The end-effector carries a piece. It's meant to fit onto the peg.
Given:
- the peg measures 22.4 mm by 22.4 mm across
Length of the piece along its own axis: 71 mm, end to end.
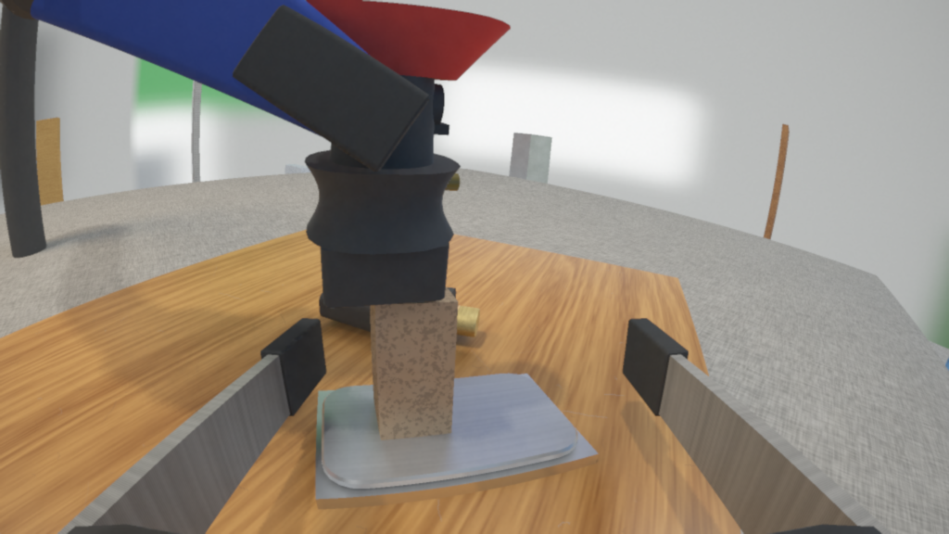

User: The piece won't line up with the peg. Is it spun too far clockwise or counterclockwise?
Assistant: It's spun 3° too far counterclockwise.

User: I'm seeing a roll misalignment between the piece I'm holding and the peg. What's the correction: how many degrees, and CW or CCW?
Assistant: 3° CW

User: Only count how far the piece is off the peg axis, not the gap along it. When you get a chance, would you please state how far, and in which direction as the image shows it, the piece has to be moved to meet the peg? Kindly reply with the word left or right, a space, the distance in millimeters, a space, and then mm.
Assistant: right 9.4 mm

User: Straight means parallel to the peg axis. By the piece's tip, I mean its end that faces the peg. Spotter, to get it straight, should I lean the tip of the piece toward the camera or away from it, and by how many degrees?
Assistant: Toward the camera, 10°

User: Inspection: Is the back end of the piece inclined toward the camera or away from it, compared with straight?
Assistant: The back end is inclined 10° toward the camera.

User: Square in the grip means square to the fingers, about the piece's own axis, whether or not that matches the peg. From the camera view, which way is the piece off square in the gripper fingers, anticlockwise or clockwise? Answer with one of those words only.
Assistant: anticlockwise
